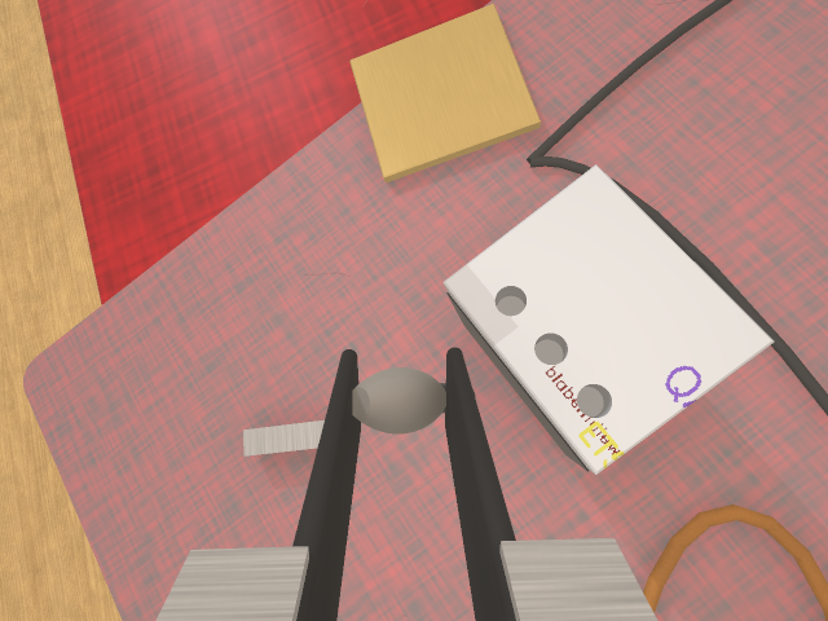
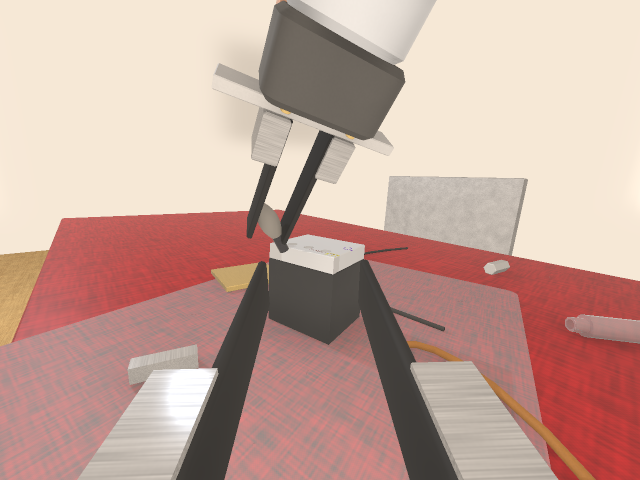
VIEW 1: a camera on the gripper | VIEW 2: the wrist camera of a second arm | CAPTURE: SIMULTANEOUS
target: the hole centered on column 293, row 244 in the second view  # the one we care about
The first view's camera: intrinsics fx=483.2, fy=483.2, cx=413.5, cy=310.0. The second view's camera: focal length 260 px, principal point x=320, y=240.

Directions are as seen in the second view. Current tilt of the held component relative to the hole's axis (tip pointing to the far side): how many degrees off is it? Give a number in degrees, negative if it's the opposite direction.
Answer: +11
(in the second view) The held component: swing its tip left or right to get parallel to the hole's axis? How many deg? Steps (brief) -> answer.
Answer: Tip at x=284, y=250
30 mm back along its center line: x=266, y=215
If it were straight, that would be at x=285, y=210
The difference has a component of 18.6 px left
At about 1.4 px/mm, that's 18.6 / 1.4 = 13.3 mm
Its top leans asin(13.3 / 30) = 26° that way, so its tip points right
Answer: 26° left
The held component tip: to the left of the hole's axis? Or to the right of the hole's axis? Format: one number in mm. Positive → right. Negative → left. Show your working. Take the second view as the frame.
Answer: Tip at x=284, y=250, hole at x=293, y=244
Gap along the axis ≈ 1.9 mm
Pushed straight in, it lands at x=284, y=252
Its miss has a component of 8.4 px left
Scale that way ≈ 1.24 px/mm
Offset = 8.4 / 1.24 = 6.8 mm
Answer: -6.8
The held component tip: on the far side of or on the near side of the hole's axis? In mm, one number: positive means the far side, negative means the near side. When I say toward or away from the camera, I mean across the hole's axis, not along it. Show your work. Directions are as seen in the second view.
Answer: The second view: tip at x=284, y=250, hole at x=293, y=244
The first view: tip at x=463, y=396, hole at x=510, y=300
Let g be the gap along the axis, d the offset away from the second view's camera, and s the offset to the right in the second view
s ≈ -6.8 mm
In the second view it looks -5.0 mm out along the axis: 0.97 g + 0.24 d = -5.0
In the first view it looks -25.6 mm out along the axis: 0.23 g + 0.95 d - 0.2 s = -25.6
Solving: g = 2.0 mm, d = -28.9 mm
Answer: -28.9
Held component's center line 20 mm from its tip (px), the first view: x=417, y=399
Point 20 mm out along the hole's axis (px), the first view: x=510, y=281
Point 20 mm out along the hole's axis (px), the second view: x=293, y=221
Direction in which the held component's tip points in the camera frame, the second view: [0.38, 0.83, 0.41]
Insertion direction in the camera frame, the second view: [-0.05, 0.97, 0.22]
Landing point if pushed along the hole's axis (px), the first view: x=464, y=397
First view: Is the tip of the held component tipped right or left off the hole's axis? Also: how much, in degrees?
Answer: 28° right
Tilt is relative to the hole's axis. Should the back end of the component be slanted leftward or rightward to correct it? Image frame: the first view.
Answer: It should be slanted rightward.
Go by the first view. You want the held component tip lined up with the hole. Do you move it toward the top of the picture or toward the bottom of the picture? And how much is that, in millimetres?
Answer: 26.2 mm up
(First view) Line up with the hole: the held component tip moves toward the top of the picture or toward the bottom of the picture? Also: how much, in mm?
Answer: 26.2 mm up
